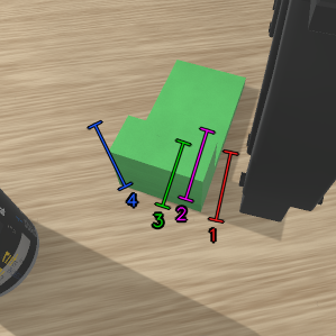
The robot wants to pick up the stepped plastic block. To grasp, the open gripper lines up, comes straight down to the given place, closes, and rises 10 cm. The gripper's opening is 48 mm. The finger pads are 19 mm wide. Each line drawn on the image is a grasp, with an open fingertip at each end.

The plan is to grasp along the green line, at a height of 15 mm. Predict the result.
It's held firmly, and lifts cleanly.
